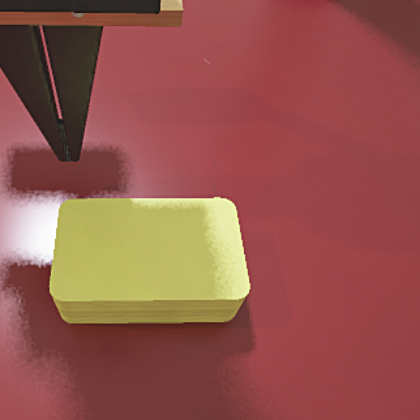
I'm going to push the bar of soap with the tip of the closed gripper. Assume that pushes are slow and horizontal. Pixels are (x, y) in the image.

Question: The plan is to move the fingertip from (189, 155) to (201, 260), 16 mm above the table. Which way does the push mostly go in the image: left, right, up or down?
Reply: down

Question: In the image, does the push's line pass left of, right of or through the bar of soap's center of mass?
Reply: Right of it

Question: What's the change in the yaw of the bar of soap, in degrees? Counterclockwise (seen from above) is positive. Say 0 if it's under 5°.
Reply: -28
